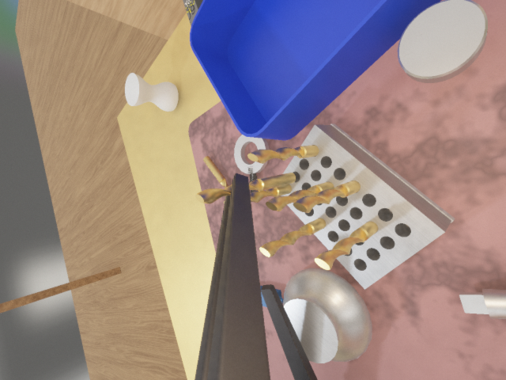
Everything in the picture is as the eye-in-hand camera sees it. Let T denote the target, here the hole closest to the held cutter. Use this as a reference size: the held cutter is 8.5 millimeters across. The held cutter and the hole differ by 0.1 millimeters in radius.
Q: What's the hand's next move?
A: It's lined up and straight, so guide it straight in.

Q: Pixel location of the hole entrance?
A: [295, 176]

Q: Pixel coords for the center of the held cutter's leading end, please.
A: [291, 177]

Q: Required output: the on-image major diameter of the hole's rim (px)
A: 11

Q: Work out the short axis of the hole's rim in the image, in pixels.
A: 9

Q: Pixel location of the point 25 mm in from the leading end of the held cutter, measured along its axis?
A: [271, 182]

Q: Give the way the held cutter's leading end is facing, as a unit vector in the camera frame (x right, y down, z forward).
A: [0.70, -0.17, 0.70]

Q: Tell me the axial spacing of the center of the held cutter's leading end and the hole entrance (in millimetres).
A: 4.9

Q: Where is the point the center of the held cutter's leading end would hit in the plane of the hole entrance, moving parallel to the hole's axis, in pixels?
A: [295, 176]

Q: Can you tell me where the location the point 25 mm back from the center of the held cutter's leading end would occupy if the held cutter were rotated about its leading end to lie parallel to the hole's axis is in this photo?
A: [271, 182]
